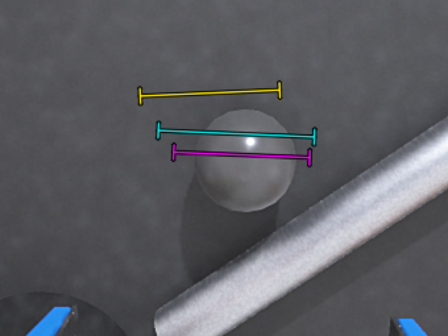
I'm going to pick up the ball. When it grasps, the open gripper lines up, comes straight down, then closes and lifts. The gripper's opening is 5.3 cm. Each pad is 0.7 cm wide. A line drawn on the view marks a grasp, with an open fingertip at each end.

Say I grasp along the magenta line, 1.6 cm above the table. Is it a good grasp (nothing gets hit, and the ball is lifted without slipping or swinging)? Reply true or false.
true
